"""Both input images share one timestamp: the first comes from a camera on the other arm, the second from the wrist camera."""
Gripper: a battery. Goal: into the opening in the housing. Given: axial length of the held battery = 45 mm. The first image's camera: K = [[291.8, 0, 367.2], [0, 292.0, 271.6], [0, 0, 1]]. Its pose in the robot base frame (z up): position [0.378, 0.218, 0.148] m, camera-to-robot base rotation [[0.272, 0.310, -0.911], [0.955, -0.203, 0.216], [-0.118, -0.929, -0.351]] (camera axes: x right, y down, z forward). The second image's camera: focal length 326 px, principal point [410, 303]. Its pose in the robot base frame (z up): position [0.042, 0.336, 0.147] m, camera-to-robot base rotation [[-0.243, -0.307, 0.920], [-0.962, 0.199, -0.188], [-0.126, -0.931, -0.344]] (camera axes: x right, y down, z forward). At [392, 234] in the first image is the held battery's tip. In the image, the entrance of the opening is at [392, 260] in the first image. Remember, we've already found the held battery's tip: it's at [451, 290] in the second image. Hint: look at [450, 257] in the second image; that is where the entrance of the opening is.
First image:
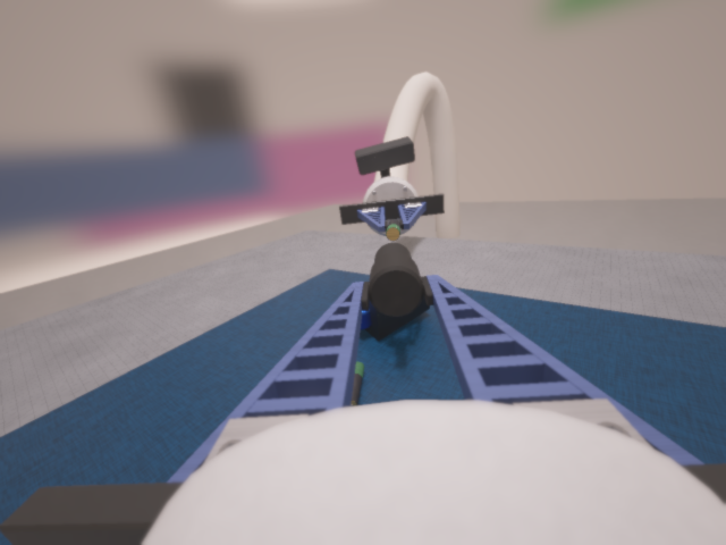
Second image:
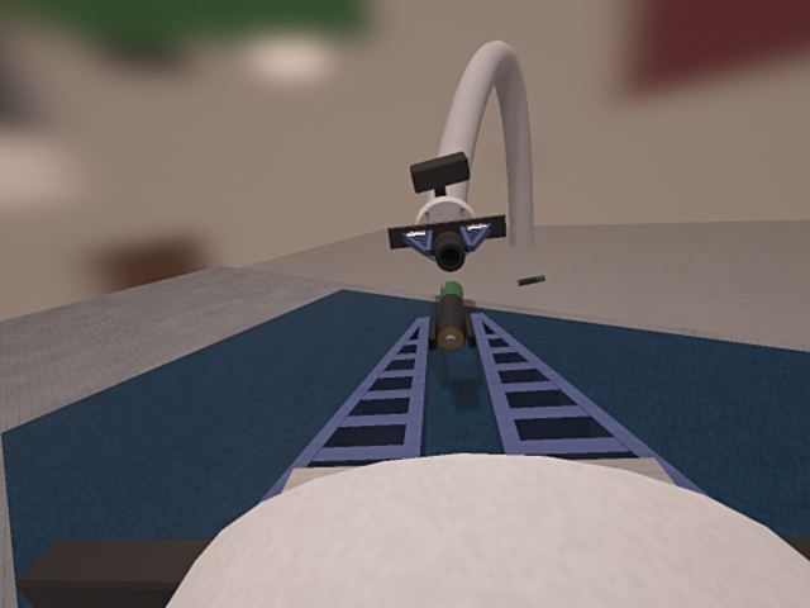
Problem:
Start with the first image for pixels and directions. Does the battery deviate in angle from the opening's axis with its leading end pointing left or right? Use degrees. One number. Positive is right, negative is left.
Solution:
-3
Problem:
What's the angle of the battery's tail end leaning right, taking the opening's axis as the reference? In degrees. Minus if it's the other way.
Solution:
+3
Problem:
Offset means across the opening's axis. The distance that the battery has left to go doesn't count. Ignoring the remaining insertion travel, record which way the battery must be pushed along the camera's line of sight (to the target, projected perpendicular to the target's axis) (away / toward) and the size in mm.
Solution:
Toward, 2 mm
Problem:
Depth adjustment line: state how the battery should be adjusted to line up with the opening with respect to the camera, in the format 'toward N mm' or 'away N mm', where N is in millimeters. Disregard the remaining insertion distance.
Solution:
toward 2 mm
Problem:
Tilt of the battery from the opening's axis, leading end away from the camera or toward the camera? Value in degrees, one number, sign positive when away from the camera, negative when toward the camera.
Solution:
-4
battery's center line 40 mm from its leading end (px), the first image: [394, 226]
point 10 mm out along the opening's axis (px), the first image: [392, 254]
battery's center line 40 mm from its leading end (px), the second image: [450, 333]
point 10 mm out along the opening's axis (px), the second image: [451, 261]
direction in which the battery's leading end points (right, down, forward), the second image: [0.12, -0.42, 0.90]
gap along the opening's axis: 63 mm
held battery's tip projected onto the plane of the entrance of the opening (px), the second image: [447, 260]
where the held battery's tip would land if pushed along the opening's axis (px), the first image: [396, 263]
